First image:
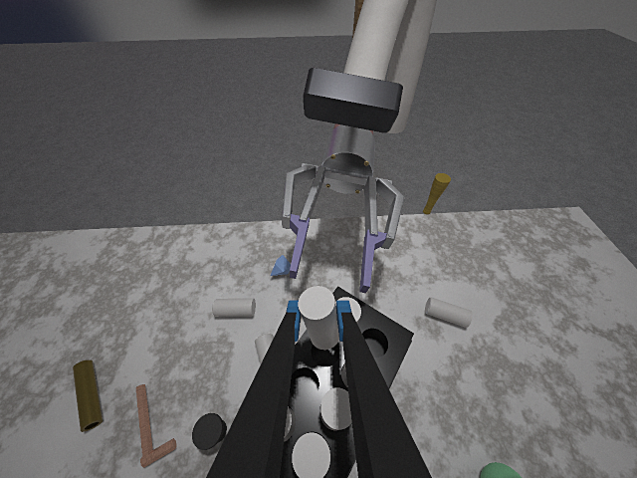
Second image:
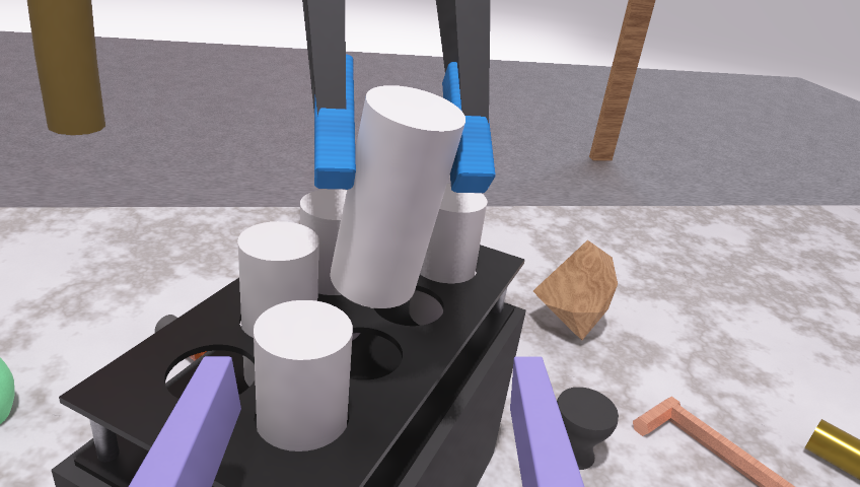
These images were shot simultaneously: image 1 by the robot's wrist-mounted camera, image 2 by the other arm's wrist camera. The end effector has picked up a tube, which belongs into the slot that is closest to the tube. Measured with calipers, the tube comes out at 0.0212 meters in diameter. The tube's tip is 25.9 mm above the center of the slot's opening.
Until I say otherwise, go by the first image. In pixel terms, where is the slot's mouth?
(325, 351)
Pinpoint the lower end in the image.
(325, 334)
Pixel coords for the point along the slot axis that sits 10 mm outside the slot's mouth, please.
(325, 347)
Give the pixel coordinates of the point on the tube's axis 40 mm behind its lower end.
(317, 307)
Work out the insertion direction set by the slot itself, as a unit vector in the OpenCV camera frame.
[0.01, 0.60, 0.80]
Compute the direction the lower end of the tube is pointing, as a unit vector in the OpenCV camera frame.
[0.13, 0.67, 0.73]
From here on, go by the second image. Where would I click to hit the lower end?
(372, 282)
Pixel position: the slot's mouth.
(362, 352)
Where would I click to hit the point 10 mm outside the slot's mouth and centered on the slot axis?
(364, 322)
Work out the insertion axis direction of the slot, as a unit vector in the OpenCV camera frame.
[-0.11, 0.86, 0.49]
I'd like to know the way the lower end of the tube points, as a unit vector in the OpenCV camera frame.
[-0.24, 0.80, 0.55]
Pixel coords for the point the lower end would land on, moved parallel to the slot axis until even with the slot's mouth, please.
(366, 363)
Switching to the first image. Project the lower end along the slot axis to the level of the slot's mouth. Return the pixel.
(324, 344)
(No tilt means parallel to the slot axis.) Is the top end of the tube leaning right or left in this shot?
Left.
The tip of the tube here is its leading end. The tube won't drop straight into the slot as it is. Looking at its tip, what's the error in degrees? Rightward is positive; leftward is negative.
+7°
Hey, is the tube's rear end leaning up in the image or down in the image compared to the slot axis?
Up
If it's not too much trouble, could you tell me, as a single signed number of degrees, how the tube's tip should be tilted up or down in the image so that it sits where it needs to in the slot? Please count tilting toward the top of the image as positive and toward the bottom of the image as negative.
+5°
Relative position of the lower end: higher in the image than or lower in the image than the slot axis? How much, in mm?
Higher, 4.7 mm
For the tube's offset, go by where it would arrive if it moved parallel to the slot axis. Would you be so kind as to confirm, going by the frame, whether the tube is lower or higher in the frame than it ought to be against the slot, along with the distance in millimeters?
Higher, 4.7 mm
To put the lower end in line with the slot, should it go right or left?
Right
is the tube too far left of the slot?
yes
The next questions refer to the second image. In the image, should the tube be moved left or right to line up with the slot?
Left
